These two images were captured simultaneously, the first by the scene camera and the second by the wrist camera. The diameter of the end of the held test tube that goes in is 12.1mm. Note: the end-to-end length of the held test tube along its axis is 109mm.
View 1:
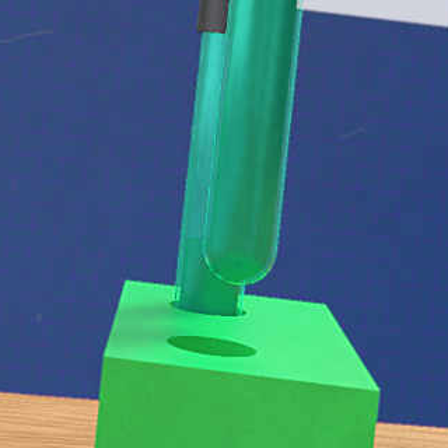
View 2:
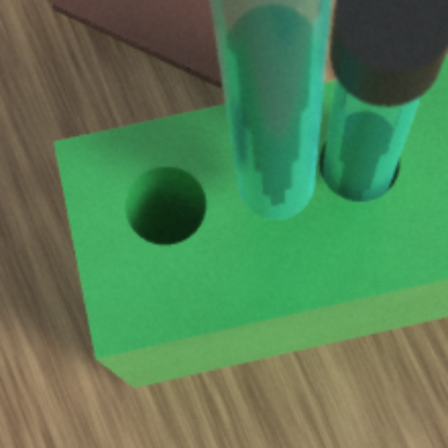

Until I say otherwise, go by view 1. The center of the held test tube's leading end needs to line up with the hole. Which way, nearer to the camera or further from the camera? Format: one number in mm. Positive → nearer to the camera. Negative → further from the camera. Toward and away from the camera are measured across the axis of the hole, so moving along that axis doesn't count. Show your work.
View 1: tip at (236, 283), hole at (211, 346)
View 2: tip at (276, 191), hole at (165, 205)
Let g be the gap along the axis, d the offset away from view 1's camera, and s the offset to the right in view 1
s ≈ 2.8 mm
In view 1 it looks 10.5 mm out along the axis: 0.98 g + 0.19 d = 10.5
In view 2 it looks 17.5 mm across the axis (right is positive): 0.98 d - 0.2 s = 17.5
Solving: g = 7.1 mm, d = 18.4 mm
Final answer: +18.4
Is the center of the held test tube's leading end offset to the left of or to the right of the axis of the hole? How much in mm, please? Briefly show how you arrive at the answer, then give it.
Tip at (236, 283), hole at (211, 346)
Gap along the axis ≈ 7.1 mm
Pushed straight in, it lands at (231, 326)
Its miss has a component of 17.9 px to the right
Scale that way ≈ 6.38 px/mm
Offset = 17.9 / 6.38 = 2.8 mm
Final answer: right, 2.8 mm
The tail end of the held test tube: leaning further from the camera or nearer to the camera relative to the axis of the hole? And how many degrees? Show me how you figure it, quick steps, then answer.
If it were straight, the held test tube would be seen about 82° from end-on
It's seen about 81° from end-on
Its tail end leans 82 - 81 = 1° nearer to the camera, so its tip points further from the camera
Final answer: nearer, 1°
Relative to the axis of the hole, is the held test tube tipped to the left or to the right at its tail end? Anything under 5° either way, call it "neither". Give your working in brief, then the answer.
Tip at (236, 283)
30 mm back along its center line: (255, 102)
If it were straight, that would be at (255, 102)
The difference has a component of 0.2 px to the left
At about 6.09 px/mm, that's 0.2 / 6.09 = 0.0 mm
Its tail end leans asin(0.0 / 30) = 0° that way
Final answer: neither
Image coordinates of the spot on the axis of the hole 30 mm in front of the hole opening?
(232, 148)
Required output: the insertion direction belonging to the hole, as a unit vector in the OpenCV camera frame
[-0.11, 0.99, -0.03]
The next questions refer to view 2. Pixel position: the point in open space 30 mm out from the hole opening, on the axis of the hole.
(145, 152)
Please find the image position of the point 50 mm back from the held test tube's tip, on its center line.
(273, 81)
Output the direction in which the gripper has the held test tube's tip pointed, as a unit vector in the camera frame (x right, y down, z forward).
[0.02, 0.22, 0.97]
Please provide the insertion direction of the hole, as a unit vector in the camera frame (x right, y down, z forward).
[0.02, 0.22, 0.97]
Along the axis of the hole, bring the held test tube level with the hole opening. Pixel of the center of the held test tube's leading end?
(276, 202)
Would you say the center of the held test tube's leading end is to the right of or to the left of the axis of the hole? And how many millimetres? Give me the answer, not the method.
right, 18.6 mm
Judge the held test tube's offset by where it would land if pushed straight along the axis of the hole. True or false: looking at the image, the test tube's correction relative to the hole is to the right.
False
